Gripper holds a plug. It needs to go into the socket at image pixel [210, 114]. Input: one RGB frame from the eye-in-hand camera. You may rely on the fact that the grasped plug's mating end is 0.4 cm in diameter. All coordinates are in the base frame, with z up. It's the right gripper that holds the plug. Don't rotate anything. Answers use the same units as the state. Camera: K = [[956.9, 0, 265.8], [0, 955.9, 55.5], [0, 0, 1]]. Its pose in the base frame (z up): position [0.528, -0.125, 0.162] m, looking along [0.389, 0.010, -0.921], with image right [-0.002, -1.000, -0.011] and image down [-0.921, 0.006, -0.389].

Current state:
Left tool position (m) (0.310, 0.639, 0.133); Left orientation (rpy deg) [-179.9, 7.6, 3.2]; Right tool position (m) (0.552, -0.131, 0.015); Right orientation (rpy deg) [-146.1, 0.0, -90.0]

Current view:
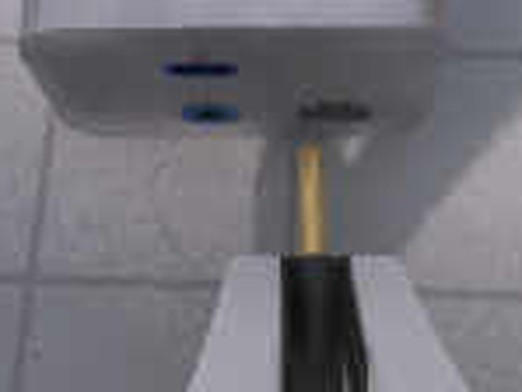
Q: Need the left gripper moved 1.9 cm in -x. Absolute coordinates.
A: (0.291, 0.639, 0.133)
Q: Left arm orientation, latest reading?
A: [-179.9, 7.6, 3.2]
